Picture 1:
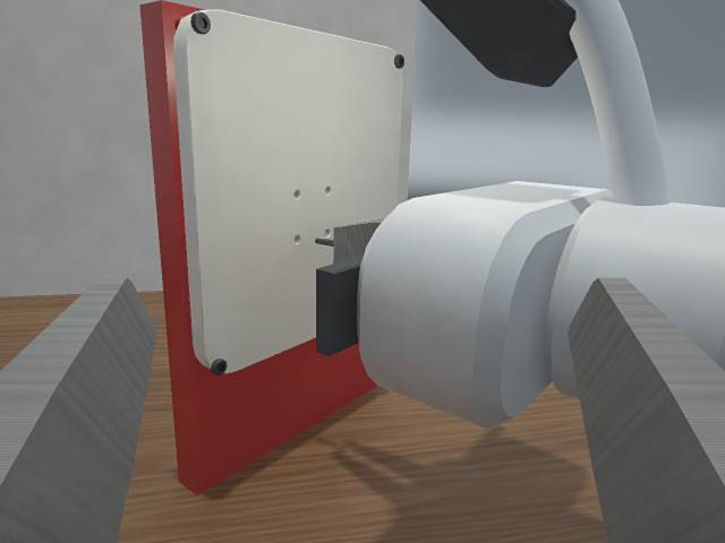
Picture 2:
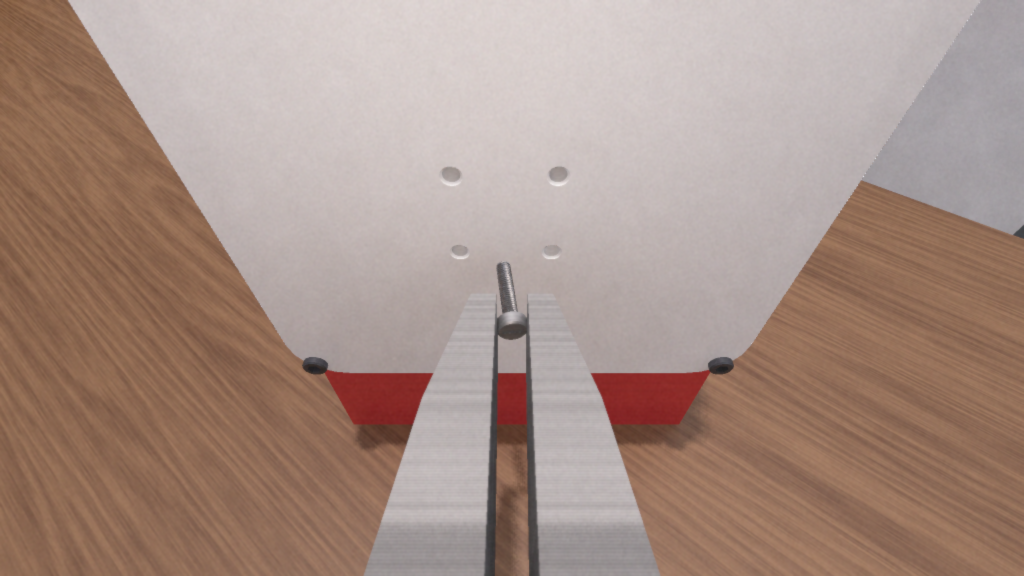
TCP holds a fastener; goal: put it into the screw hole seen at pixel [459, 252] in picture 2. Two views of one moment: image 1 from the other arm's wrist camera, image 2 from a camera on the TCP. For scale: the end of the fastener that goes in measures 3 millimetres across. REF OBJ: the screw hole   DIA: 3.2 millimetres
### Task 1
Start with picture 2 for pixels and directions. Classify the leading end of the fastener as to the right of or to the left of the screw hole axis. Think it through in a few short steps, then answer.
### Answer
Tip at (503, 265), screw hole at (459, 252)
Gap along the axis ≈ 2.6 mm
Pushed straight in, it lands at (503, 256)
Its miss has a component of 43.8 px right
Scale that way ≈ 4.85 px/mm
Offset = 43.8 / 4.85 = 9.0 mm
Final answer: right

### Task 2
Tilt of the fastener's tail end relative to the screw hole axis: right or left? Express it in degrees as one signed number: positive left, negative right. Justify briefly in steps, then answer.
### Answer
Tip at (503, 265)
10 mm back along its center line: (508, 303)
If it were straight, that would be at (502, 304)
The difference has a component of 6.2 px right
At about 5.24 px/mm, that's 6.2 / 5.24 = 1.2 mm
Its tail end leans asin(1.2 / 10) = 7° that way, so its tip points left
Final answer: -7
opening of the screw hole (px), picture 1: (297, 239)
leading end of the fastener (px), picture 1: (316, 240)
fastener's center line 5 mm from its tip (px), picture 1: (326, 242)
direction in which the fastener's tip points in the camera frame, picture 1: [-0.85, -0.17, 0.50]
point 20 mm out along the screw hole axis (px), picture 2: (451, 331)
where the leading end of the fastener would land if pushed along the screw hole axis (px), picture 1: (312, 239)

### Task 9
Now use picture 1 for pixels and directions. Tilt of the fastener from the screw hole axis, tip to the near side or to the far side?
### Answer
near side

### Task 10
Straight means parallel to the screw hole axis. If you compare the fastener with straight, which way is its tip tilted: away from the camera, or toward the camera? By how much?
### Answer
Toward the camera, 7 degrees
